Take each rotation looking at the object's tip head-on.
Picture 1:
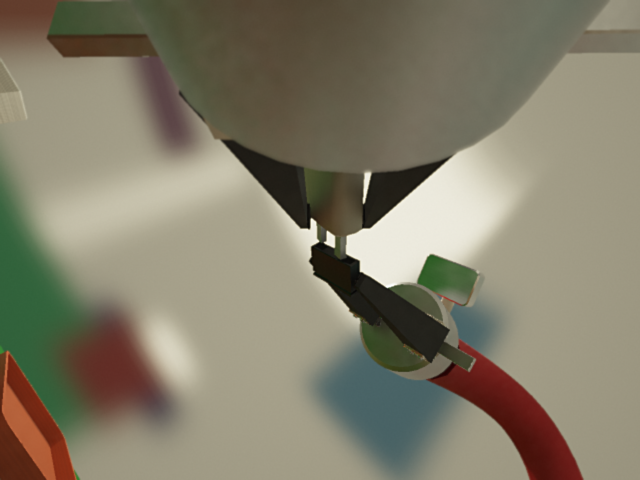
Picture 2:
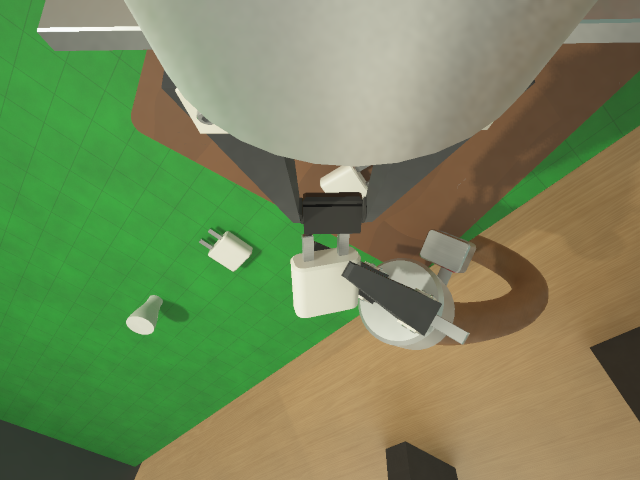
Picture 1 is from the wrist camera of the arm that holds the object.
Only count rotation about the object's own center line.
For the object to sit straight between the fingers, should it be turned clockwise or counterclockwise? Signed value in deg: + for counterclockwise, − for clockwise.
29.2
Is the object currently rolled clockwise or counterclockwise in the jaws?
clockwise
